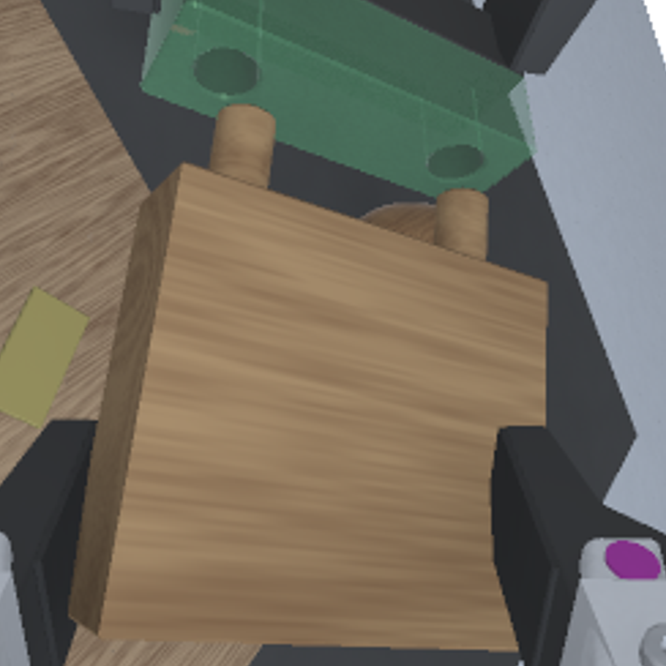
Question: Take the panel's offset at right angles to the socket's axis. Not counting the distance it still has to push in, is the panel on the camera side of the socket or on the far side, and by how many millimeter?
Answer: On the far side, 6.3 mm.
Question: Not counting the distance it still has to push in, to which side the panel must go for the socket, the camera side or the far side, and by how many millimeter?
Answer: To the camera side, 6.3 mm.
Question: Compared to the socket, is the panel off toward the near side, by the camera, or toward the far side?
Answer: Toward the far side, 6.3 mm.
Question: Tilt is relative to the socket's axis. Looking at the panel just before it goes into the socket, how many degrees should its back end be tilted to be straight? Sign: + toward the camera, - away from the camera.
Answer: +10°
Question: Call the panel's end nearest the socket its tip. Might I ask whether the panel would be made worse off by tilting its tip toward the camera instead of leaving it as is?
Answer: Yes
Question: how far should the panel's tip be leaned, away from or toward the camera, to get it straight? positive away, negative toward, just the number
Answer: +10°
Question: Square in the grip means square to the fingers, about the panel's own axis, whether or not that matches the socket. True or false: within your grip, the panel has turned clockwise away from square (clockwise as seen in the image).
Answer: True
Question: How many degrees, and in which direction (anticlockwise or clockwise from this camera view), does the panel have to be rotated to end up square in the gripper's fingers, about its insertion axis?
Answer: 29°, anticlockwise
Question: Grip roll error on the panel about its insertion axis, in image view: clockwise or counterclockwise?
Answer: clockwise
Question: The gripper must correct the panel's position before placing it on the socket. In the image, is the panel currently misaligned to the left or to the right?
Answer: To the right
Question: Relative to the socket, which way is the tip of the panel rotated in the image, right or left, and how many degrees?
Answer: Right, 6 degrees
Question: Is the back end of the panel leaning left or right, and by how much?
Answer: Left, 6°
